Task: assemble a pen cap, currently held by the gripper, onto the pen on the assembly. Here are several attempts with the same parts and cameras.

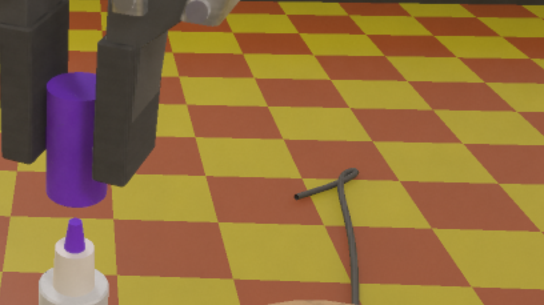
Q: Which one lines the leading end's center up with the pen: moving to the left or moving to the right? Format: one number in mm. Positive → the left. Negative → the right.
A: 0.0
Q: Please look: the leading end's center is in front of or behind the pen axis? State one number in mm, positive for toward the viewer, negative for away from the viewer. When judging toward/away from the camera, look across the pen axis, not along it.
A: 0.0
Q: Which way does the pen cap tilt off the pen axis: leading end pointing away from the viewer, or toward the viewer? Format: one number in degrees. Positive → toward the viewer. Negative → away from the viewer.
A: 0
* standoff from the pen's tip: 9.2 mm

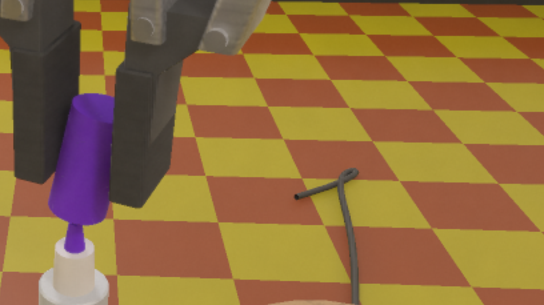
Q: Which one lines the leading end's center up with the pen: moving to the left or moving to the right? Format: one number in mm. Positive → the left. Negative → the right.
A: 0.3
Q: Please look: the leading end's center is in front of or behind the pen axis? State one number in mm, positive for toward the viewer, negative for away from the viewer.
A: -0.6
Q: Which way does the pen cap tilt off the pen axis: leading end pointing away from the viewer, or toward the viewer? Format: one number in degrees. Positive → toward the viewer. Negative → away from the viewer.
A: 2
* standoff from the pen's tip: 3.6 mm

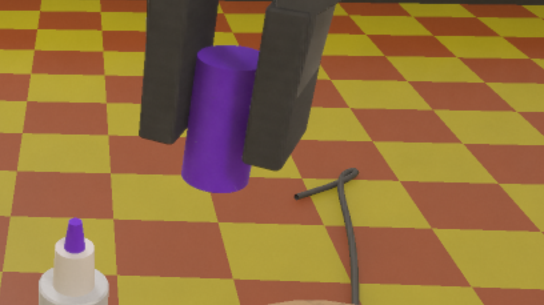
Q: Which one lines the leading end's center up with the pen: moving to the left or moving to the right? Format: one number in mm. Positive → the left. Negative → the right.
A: 32.7
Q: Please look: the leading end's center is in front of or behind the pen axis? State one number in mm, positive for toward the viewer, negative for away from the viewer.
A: 8.5
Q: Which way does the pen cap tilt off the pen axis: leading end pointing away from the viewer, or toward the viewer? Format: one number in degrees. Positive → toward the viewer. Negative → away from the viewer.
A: 4
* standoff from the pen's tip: 21.1 mm

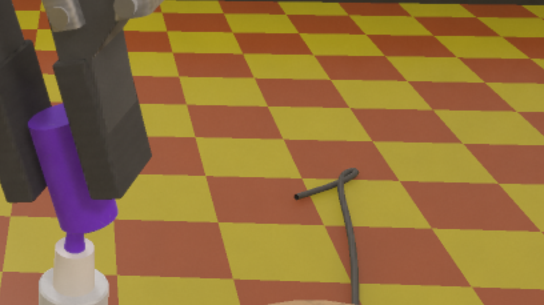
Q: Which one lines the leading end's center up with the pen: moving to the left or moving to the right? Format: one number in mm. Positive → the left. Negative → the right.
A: 3.5
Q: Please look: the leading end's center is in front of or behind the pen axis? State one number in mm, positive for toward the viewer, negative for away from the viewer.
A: 2.1
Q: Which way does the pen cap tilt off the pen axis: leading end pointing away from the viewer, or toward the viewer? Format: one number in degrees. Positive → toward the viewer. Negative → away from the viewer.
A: 6
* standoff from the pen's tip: 2.4 mm
